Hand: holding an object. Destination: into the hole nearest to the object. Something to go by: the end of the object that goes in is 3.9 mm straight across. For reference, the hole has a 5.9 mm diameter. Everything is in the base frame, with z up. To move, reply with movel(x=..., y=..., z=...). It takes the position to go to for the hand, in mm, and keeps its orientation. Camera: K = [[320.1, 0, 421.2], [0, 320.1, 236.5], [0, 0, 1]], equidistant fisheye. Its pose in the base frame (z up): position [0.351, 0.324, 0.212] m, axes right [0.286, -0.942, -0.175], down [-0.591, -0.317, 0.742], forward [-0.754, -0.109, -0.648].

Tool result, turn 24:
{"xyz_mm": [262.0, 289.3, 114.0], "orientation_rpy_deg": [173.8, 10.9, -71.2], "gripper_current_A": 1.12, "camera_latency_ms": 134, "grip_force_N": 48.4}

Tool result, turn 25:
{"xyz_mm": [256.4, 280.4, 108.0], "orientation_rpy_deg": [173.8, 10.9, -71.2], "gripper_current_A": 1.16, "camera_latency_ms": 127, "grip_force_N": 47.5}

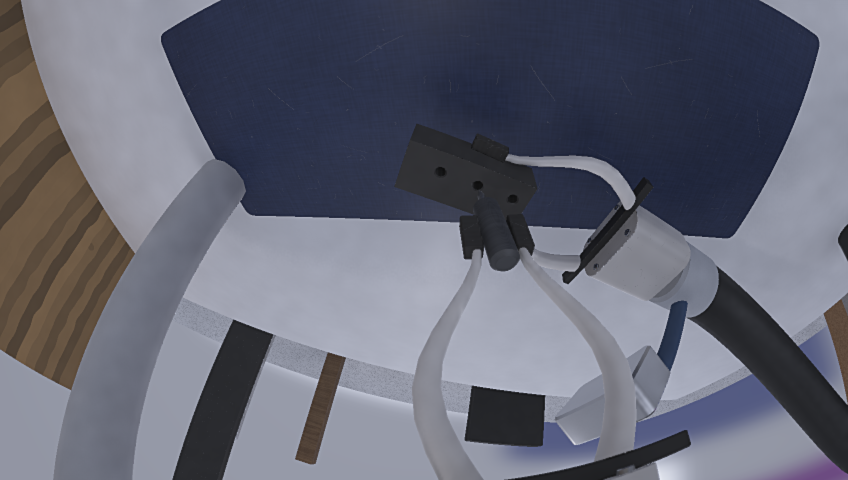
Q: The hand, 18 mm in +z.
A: movel(x=256.4, y=280.4, z=126.0)
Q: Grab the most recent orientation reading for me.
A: [173.8, 10.9, -71.2]
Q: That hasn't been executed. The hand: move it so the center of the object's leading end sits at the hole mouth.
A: movel(x=250.1, y=278.9, z=96.9)
